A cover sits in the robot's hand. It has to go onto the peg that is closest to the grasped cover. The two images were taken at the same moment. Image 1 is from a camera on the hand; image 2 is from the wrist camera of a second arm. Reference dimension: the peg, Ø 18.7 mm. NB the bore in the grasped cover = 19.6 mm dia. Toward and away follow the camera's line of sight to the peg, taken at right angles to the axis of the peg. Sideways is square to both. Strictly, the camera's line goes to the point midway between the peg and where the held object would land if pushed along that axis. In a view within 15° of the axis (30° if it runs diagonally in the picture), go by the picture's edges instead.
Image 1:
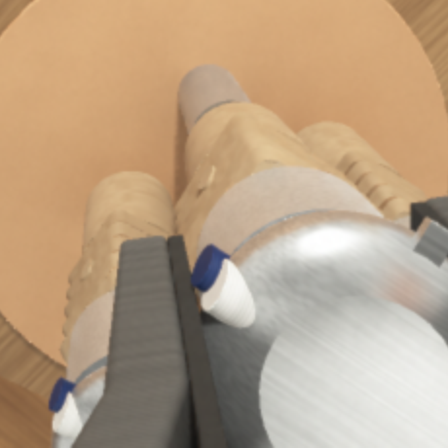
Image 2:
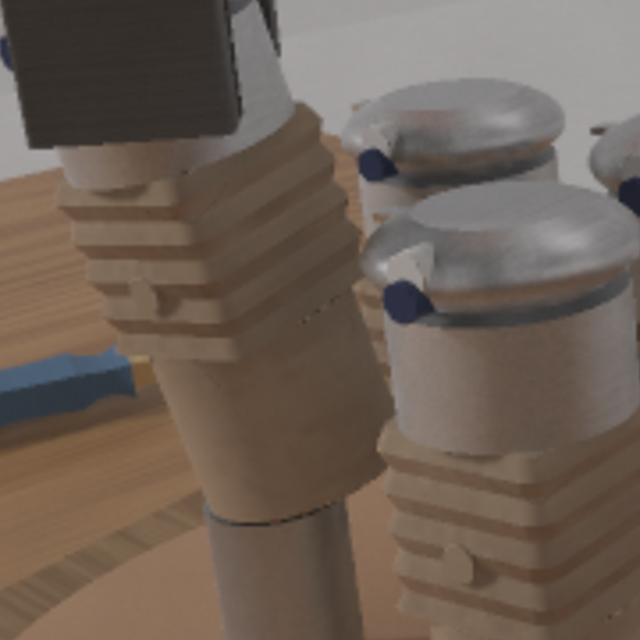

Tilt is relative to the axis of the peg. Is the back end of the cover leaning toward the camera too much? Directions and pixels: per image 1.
Yes

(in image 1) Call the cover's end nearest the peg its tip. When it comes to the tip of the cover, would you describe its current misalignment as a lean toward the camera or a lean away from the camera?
Away

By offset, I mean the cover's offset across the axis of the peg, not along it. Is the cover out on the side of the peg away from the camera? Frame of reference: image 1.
Yes
